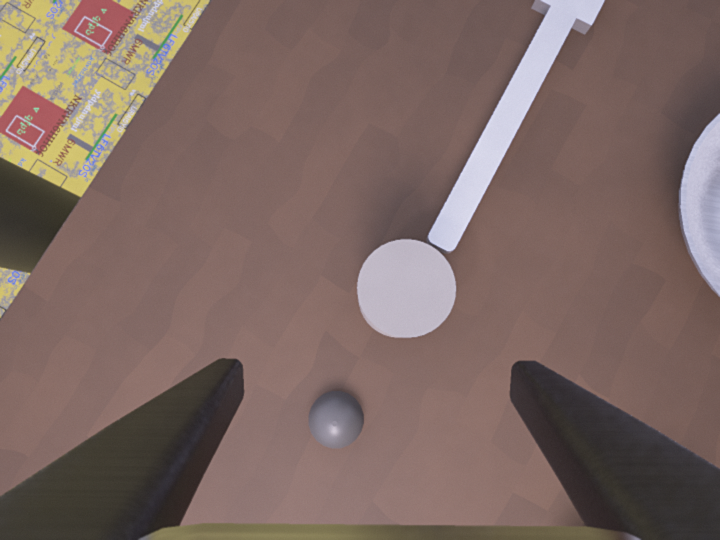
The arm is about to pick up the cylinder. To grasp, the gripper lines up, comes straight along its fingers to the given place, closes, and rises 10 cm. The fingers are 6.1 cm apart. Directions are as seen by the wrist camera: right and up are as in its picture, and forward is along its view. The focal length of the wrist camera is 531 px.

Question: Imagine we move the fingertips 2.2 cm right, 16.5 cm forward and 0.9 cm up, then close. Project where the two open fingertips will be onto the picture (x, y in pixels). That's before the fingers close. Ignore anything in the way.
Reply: (351, 299) and (464, 299)

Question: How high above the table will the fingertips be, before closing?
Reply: 4.4 cm

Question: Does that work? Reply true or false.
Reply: true

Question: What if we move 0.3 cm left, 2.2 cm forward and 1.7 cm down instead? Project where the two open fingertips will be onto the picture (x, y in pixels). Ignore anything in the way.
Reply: (252, 423) and (478, 425)

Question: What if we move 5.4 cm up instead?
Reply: (243, 142) and (510, 143)

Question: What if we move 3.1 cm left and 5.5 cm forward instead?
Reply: (187, 345) and (370, 346)
